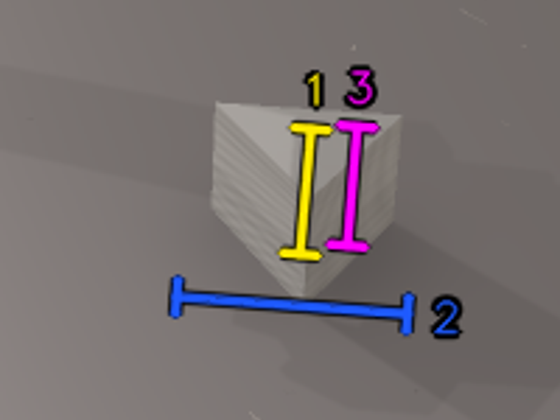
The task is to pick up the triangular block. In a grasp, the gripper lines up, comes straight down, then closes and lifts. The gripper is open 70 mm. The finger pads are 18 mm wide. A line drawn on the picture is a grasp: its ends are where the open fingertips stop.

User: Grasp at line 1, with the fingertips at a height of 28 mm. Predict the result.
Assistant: It's held firmly, and lifts cleanly.
